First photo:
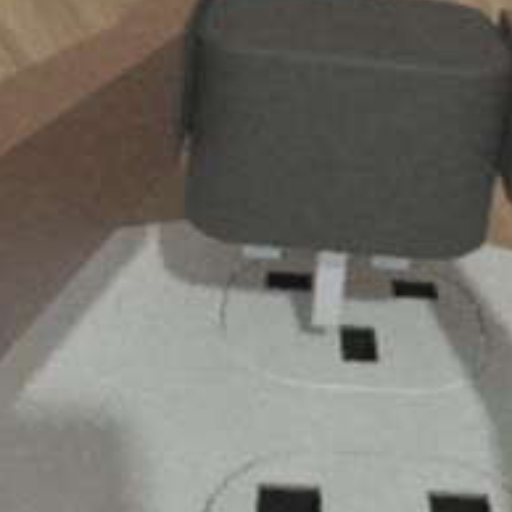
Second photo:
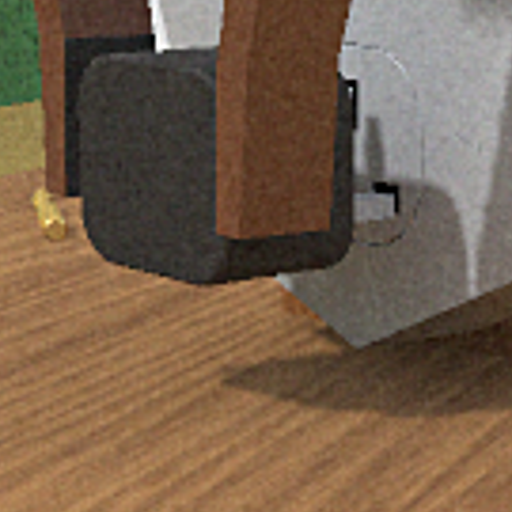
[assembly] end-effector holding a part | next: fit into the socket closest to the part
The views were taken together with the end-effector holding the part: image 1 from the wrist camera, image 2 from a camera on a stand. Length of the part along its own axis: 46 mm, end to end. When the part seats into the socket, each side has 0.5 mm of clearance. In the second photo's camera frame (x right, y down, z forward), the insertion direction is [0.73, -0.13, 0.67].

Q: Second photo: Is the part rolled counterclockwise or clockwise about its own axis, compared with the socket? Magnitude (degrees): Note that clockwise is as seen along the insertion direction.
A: clockwise, 2°

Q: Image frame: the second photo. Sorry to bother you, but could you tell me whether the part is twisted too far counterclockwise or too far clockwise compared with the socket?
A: Clockwise

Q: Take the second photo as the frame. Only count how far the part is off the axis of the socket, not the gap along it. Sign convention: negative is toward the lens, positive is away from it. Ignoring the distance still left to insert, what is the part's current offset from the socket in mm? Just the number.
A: -5.6

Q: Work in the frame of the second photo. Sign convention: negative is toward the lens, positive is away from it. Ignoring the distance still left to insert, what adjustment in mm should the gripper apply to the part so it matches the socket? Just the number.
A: 5.6

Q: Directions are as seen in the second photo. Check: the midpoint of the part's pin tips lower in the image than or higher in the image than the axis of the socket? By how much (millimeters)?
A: lower, 0.6 mm
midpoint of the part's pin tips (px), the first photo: (325, 288)
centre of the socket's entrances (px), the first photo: (355, 316)
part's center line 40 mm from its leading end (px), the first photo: (352, 57)
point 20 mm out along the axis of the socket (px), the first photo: (371, 208)
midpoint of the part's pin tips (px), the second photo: (348, 147)
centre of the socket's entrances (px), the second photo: (349, 143)
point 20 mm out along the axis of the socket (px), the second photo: (266, 150)
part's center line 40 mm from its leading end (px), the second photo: (176, 166)
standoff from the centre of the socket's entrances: 4.8 mm
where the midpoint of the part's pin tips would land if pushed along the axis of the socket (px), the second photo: (367, 145)
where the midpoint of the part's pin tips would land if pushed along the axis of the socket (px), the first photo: (321, 314)

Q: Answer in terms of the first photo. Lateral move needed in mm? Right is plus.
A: 5.6 mm
